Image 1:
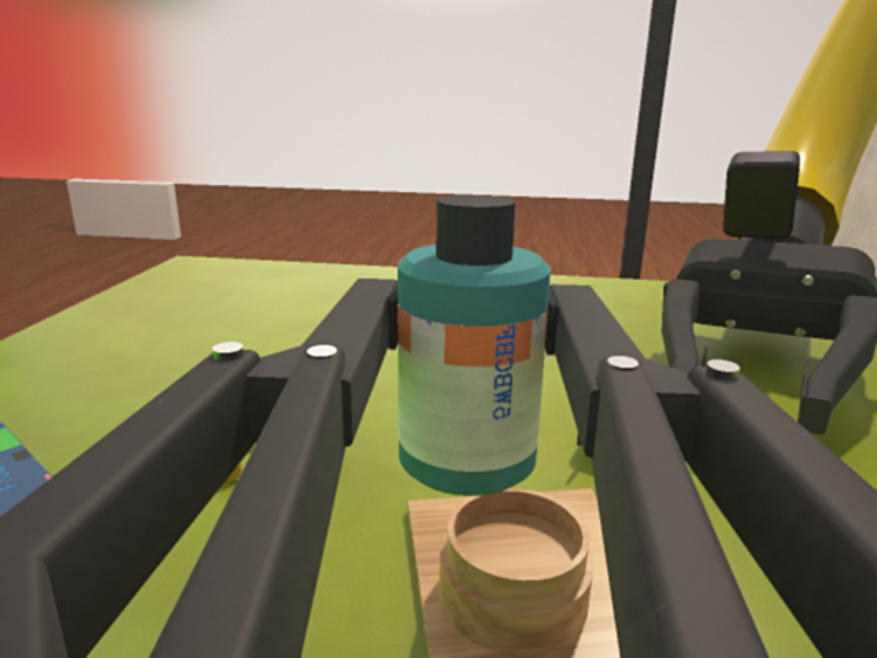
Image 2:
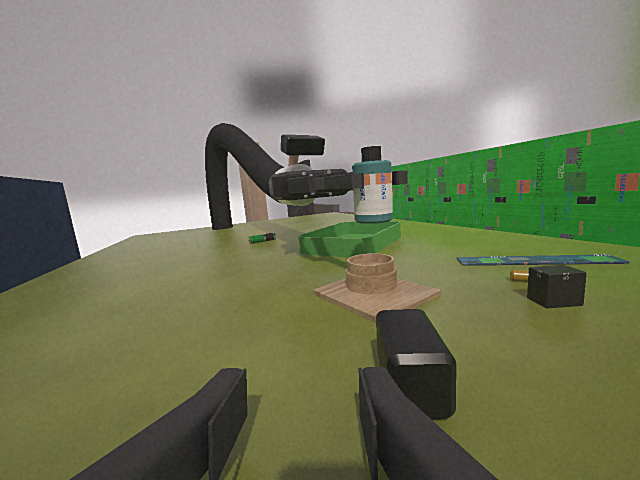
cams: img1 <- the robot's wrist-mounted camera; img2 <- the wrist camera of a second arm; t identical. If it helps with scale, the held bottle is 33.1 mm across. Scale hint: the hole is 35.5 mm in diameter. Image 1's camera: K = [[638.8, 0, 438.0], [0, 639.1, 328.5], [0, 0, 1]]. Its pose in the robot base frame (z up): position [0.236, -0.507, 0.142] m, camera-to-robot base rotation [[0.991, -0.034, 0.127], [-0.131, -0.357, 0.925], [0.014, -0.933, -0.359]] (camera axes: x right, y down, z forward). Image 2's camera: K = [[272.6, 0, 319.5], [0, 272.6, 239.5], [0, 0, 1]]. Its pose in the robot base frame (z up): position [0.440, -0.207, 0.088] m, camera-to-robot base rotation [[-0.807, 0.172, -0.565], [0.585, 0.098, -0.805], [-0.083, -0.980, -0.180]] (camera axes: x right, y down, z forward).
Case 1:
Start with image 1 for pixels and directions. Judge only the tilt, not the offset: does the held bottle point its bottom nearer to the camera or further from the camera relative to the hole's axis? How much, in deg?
nearer, 1°
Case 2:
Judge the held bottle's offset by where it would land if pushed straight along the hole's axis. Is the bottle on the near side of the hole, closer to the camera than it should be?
Yes
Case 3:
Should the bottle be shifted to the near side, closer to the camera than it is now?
No
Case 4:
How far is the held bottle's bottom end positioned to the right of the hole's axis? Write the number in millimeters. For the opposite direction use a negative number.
-14.0
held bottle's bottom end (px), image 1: (466, 461)
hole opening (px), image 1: (517, 529)
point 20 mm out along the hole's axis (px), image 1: (522, 467)
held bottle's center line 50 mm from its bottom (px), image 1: (474, 259)
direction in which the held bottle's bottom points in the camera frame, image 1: [-0.02, 0.94, 0.34]
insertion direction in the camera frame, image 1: [-0.01, 0.93, 0.36]
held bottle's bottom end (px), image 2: (373, 221)
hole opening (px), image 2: (370, 259)
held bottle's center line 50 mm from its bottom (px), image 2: (371, 162)
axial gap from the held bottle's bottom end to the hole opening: 29.6 mm
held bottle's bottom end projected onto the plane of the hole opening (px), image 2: (375, 253)
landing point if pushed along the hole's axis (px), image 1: (463, 559)
